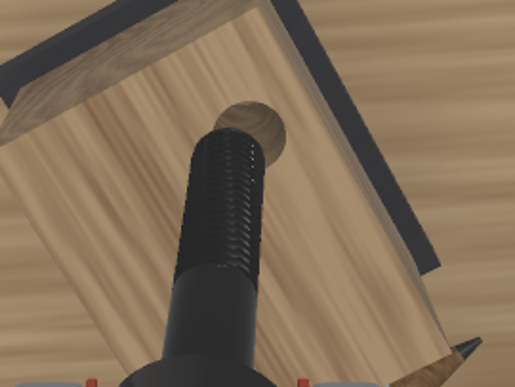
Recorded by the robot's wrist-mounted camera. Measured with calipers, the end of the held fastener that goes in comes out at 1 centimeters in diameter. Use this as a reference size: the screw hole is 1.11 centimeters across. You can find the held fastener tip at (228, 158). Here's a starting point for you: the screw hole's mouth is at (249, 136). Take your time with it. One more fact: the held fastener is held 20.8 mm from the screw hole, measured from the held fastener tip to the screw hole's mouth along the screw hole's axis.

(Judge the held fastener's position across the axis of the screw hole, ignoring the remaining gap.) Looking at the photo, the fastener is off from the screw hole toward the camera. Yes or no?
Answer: Yes
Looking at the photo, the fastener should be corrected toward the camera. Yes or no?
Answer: No
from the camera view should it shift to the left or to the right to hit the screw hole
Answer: to the right
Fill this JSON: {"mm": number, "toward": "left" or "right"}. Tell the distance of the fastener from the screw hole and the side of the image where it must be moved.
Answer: {"mm": 3.2, "toward": "right"}
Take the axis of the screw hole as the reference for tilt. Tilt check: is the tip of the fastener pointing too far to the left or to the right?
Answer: right
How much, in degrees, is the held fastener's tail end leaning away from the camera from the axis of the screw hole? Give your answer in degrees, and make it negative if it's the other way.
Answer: 12
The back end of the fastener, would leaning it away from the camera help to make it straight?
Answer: No
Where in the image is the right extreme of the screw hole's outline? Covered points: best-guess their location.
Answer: (286, 133)
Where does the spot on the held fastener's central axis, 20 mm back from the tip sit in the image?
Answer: (219, 243)
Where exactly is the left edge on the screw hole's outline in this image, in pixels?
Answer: (212, 140)
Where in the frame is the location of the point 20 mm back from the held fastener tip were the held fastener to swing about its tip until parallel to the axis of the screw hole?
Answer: (232, 211)
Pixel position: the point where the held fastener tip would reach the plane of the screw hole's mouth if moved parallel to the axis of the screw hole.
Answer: (225, 114)
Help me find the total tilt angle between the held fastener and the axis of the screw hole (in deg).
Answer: 13
